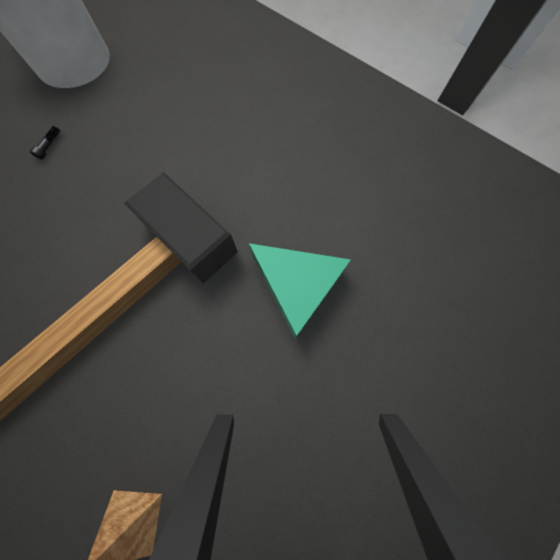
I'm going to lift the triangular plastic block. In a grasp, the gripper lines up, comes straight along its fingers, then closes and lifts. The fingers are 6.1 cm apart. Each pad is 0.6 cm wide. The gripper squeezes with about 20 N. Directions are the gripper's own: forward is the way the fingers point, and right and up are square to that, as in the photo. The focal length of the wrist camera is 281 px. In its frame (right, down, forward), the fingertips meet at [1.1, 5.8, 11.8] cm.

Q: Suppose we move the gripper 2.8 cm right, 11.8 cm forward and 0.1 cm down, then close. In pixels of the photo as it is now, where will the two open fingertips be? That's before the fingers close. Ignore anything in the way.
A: [290, 307] and [365, 307]

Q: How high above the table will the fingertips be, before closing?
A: 1.9 cm

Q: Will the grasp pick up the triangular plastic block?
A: No

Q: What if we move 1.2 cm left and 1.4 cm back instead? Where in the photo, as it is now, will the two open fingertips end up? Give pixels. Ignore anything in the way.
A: [195, 448] and [359, 448]

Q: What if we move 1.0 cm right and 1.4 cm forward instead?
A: [259, 395] and [390, 395]

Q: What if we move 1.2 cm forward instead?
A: [237, 399] and [371, 399]

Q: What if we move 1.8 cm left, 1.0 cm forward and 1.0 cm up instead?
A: [195, 384] and [332, 383]
